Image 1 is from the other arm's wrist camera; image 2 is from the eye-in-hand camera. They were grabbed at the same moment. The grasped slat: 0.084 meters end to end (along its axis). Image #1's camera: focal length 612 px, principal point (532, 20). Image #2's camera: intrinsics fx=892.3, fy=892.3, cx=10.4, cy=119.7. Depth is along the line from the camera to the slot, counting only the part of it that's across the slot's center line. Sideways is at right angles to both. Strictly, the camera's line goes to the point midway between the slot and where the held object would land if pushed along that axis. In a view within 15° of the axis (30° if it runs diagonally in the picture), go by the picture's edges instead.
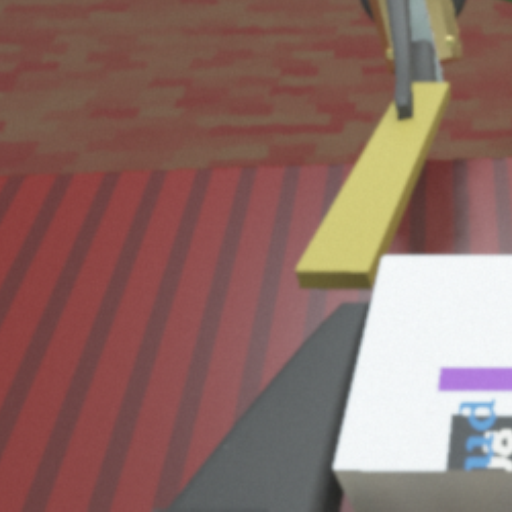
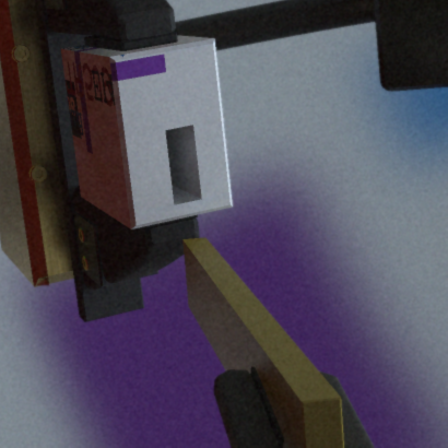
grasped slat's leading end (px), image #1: (333, 280)
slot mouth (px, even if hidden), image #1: (450, 285)
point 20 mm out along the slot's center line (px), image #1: (461, 203)
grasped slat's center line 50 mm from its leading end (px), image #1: (399, 146)
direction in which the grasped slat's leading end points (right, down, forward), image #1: [-0.07, 0.36, -0.93]
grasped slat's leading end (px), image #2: (196, 271)
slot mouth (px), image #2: (183, 165)
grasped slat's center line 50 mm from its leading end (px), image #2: (255, 356)
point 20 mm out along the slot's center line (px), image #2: (227, 182)
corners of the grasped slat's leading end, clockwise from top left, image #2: (182, 239), (205, 237), (210, 303), (188, 306)
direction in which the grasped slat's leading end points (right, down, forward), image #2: [0.01, -0.11, 0.99]
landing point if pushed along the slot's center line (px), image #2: (194, 270)
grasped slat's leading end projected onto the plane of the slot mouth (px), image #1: (331, 285)

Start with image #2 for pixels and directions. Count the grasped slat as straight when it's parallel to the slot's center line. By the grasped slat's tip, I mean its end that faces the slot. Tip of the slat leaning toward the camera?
No

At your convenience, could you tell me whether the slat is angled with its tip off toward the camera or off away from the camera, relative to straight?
Away

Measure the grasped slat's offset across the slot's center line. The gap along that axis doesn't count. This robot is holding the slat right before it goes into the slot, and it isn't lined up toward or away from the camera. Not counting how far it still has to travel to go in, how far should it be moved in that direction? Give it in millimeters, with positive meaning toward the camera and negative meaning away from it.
+14.4 mm

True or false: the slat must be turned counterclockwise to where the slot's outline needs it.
True

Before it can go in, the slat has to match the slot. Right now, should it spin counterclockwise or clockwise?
counterclockwise

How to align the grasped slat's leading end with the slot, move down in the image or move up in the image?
up

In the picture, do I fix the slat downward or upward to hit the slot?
Fix it upward in the picture.

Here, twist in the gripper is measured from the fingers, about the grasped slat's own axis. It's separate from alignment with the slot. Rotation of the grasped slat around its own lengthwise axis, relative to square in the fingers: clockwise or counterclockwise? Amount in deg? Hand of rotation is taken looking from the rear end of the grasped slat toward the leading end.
counterclockwise, 6.4°

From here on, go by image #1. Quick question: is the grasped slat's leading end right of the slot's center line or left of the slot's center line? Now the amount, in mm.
left, 23.2 mm

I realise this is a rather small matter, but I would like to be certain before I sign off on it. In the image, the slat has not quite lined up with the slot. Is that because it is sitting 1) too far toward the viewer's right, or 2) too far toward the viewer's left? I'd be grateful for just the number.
2
